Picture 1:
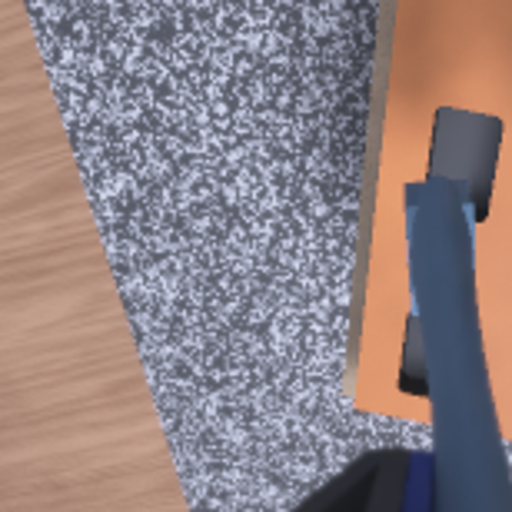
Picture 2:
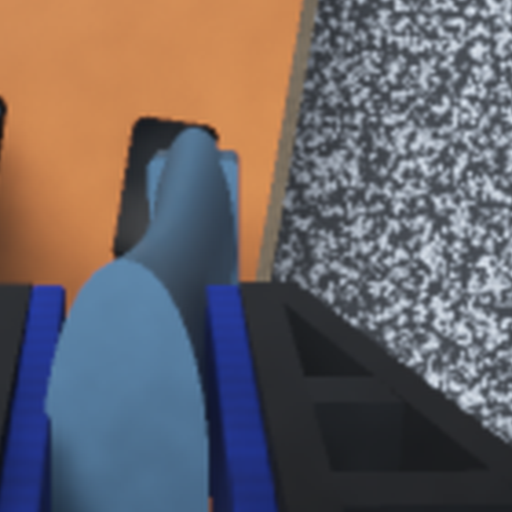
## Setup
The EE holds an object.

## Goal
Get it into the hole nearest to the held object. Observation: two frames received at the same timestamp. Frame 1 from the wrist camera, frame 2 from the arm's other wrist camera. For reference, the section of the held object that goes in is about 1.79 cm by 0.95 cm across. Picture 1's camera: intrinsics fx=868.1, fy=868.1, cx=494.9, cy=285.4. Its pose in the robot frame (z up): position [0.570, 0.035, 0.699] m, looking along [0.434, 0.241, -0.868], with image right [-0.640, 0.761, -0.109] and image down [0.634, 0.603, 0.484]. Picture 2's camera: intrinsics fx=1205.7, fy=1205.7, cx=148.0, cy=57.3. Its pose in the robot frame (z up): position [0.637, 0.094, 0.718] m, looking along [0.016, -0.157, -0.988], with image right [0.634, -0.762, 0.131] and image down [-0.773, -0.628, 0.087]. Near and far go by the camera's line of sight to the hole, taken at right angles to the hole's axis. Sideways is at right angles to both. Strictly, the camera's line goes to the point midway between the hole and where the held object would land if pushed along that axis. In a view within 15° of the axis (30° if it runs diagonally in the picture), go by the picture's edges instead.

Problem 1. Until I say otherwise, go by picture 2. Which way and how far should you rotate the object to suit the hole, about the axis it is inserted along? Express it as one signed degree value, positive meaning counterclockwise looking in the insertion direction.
-10°

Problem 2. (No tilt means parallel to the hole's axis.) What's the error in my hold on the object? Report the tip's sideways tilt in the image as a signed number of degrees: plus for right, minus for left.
13°

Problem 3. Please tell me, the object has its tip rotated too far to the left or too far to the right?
Too far to the right.

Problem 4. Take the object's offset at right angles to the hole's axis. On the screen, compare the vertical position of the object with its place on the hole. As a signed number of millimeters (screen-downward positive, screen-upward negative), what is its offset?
-1.2 mm

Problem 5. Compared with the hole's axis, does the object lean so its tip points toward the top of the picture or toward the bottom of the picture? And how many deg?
2° down

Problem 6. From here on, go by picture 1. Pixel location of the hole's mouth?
[461, 166]

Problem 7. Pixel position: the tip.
[437, 232]

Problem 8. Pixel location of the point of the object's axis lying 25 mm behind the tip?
[450, 324]

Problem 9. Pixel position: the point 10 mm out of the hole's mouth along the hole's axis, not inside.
[453, 188]

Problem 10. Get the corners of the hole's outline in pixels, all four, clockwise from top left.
[435, 103], [505, 117], [486, 224], [421, 211]

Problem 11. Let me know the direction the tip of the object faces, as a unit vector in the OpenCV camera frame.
[-0.12, -0.51, 0.85]

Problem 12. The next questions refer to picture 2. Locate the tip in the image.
[197, 226]

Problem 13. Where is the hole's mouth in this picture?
[165, 194]

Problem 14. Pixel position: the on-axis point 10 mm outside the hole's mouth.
[176, 209]

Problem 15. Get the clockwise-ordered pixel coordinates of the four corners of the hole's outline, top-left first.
[134, 114], [220, 126], [196, 272], [110, 261]

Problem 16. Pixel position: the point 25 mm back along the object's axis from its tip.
[182, 276]

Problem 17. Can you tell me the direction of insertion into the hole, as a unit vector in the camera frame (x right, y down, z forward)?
[-0.13, -0.09, 0.99]

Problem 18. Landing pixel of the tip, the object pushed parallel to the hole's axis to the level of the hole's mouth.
[166, 185]

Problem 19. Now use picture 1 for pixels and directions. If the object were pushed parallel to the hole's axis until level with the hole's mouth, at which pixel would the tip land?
[461, 172]
